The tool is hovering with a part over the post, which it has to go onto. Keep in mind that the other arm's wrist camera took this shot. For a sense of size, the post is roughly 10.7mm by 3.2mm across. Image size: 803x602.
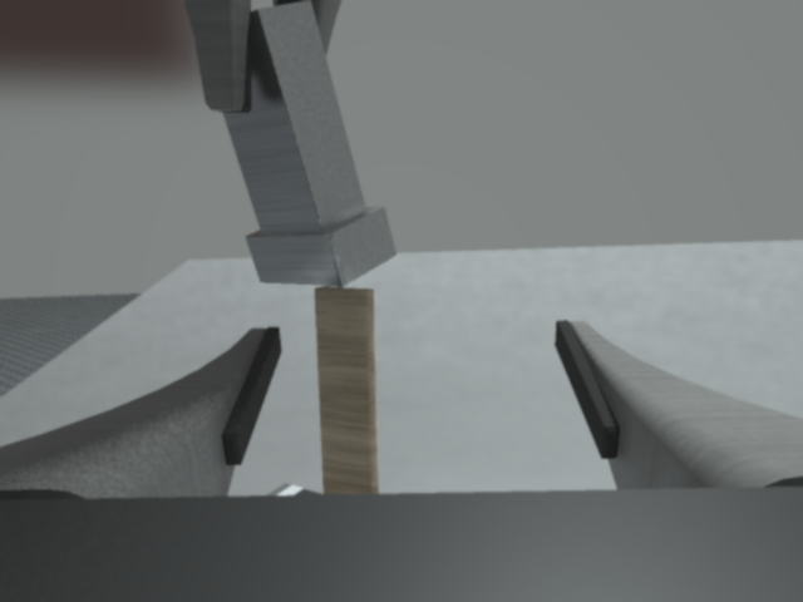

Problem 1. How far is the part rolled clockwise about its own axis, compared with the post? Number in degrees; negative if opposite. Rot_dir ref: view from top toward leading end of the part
20
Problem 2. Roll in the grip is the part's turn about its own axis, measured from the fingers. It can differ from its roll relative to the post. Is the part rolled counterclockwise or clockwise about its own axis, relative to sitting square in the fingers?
Clockwise
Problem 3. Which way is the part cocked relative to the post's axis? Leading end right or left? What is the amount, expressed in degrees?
Right, 14°
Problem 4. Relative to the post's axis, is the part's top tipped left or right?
Left
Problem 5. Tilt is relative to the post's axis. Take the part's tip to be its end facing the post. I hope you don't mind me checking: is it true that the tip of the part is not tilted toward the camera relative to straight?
Yes
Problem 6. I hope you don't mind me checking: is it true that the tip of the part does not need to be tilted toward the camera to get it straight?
No
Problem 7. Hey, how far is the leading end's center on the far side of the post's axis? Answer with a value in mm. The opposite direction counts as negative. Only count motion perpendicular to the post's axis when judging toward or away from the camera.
1.2
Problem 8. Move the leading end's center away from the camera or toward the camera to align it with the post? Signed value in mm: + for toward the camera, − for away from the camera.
1.2
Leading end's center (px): (327, 270)
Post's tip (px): (343, 289)
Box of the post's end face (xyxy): [314, 286, 373, 292]
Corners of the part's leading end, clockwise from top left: (258, 284), (313, 255), (399, 255), (344, 287)
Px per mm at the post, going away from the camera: 1.1
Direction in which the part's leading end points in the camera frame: [0.24, 0.91, 0.33]
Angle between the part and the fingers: 18°
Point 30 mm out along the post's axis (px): (337, 106)
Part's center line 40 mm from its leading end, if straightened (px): (317, 21)
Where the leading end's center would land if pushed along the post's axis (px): (328, 288)
